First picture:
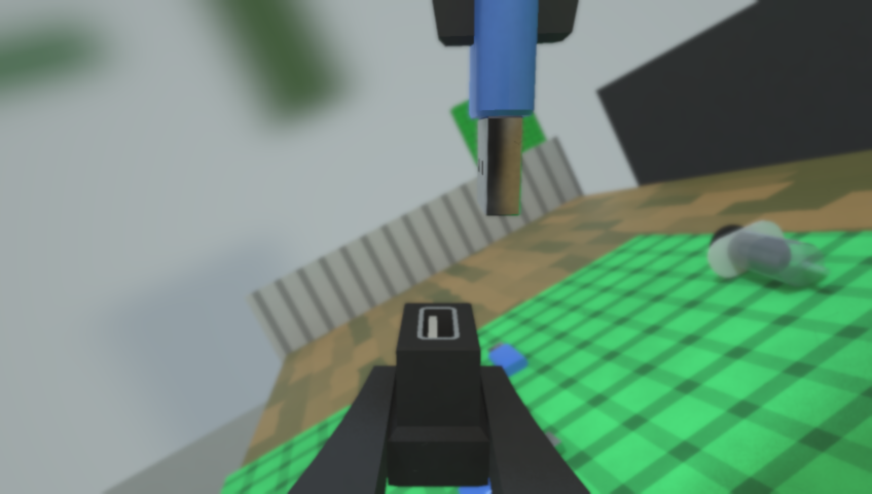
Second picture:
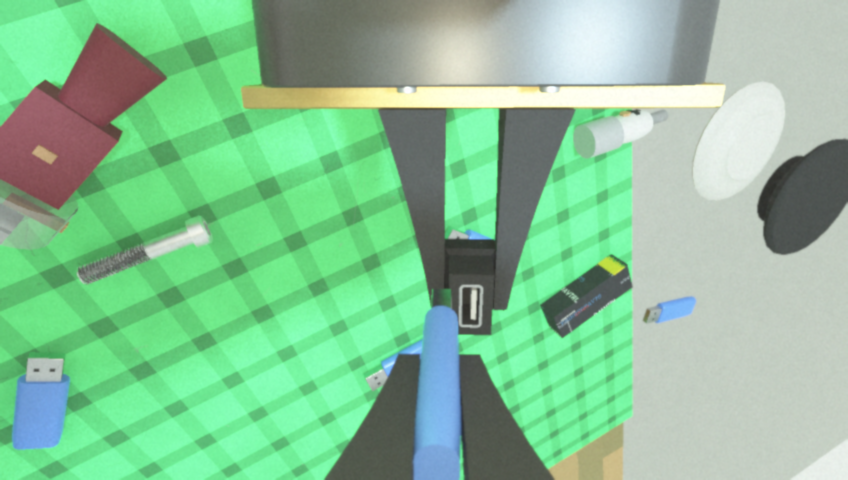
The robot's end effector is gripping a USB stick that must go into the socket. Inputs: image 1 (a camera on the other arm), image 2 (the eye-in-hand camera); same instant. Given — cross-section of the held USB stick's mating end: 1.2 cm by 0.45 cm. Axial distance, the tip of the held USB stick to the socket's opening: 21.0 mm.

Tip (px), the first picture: (496,208)
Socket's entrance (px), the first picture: (438,322)
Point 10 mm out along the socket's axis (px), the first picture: (438,264)
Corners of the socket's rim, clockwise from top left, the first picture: (423,308), (452,308), (454,337), (421,337)
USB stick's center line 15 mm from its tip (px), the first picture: (499,93)
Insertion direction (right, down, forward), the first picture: [0.00, 0.97, 0.23]
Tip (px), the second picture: (441,310)
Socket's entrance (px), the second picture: (470,306)
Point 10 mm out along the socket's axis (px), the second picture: (471,325)
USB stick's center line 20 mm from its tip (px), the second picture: (440,363)
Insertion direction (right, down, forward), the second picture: [0.06, -0.40, 0.92]
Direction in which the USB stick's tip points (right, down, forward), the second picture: [0.05, -0.40, 0.92]
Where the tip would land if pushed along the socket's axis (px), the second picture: (443,270)
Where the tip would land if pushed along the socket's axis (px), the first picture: (492,352)

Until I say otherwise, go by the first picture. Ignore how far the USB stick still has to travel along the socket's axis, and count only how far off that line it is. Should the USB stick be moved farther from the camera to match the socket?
Yes

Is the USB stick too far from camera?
No

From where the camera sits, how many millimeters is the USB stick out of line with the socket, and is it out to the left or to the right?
9 mm, to the right

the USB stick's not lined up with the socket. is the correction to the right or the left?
to the left

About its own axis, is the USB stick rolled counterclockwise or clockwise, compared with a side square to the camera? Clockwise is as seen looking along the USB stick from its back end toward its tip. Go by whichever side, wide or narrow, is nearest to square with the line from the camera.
Counterclockwise

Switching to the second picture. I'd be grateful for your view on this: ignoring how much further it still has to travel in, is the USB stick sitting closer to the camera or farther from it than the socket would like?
closer

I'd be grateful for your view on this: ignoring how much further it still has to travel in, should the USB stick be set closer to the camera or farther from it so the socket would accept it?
farther
